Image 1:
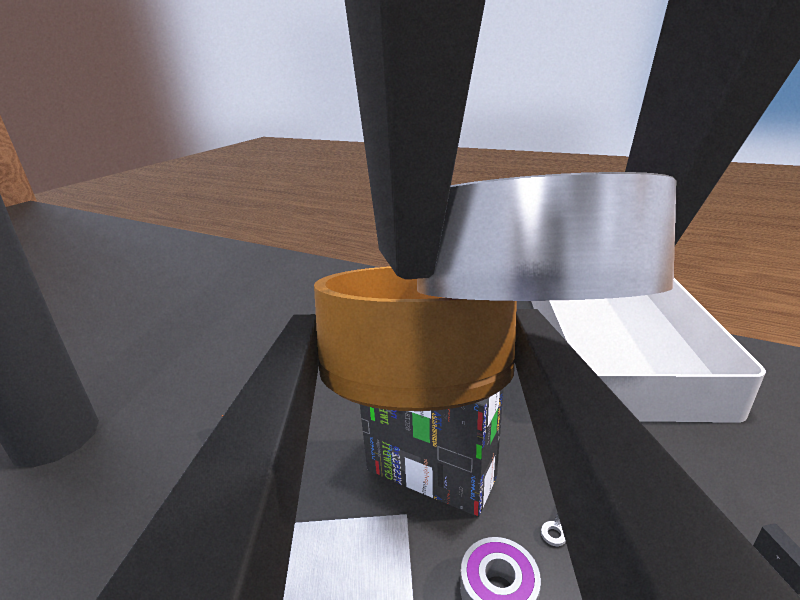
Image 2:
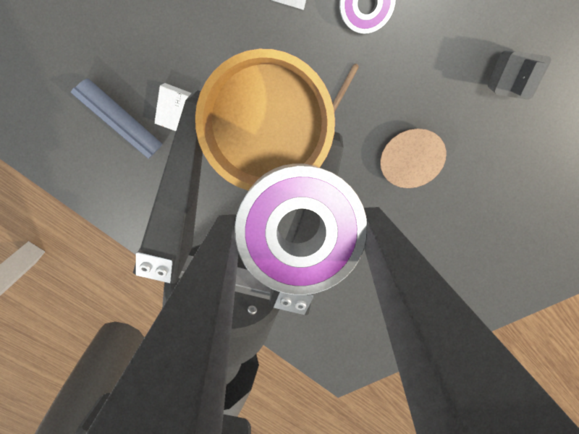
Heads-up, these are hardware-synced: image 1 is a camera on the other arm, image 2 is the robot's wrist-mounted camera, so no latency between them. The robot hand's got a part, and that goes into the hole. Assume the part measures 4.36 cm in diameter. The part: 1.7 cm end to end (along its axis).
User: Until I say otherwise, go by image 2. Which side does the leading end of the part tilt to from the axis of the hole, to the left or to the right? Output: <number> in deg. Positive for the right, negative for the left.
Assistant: -1
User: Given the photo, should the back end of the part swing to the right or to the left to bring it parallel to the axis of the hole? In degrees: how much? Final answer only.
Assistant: Left, 1°
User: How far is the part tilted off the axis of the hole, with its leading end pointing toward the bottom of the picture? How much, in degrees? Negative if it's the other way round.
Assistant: 6
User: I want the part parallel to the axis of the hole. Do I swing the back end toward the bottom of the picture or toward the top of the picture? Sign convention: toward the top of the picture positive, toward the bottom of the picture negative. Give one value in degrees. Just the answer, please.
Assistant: -6
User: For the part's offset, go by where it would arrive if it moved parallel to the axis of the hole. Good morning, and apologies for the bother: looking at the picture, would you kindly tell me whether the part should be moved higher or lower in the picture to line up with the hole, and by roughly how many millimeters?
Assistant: Higher, by 35.0 mm
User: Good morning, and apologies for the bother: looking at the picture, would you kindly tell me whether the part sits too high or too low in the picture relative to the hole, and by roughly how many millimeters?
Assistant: Too low, by 35.0 mm
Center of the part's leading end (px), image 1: [536, 286]
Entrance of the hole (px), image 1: [414, 279]
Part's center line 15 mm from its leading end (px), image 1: [535, 203]
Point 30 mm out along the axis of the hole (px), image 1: [413, 153]
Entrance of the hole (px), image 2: [265, 125]
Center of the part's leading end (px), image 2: [298, 222]
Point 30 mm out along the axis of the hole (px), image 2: [261, 129]
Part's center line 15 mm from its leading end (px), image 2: [301, 231]
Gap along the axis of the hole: 3.7 mm
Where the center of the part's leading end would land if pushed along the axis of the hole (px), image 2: [297, 219]
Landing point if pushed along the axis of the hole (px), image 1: [535, 305]
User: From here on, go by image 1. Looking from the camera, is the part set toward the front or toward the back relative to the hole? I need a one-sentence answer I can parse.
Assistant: It is set toward the front.
